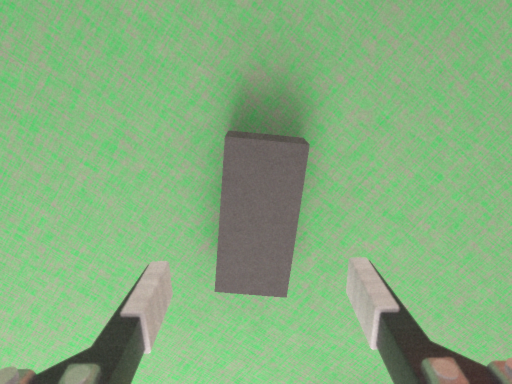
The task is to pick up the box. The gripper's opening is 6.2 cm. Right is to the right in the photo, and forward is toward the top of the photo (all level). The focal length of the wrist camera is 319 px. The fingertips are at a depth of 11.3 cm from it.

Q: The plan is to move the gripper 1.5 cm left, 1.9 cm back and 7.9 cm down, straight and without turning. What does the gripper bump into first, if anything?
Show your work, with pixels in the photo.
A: Path of the gripper's tip: [259, 276] to [233, 230]
Height above the table: 9.4 cm to 1.5 cm
After 7.4 cm, a finger hits the box at [294, 243].
Answer: The box

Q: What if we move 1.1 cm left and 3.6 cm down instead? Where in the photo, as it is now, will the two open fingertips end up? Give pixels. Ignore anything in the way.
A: [166, 233] and [300, 231]

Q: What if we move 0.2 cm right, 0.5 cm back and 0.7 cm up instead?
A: [173, 302] and [357, 299]

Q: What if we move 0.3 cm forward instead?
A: [170, 272] and [347, 268]

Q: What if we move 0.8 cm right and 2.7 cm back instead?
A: [197, 340] and [360, 337]

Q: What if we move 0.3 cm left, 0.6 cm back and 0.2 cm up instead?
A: [162, 296] and [338, 292]

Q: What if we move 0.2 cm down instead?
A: [172, 275] and [345, 271]

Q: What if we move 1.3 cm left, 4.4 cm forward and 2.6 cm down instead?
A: [145, 141] and [306, 138]

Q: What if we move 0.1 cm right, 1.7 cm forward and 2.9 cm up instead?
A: [139, 288] and [388, 283]
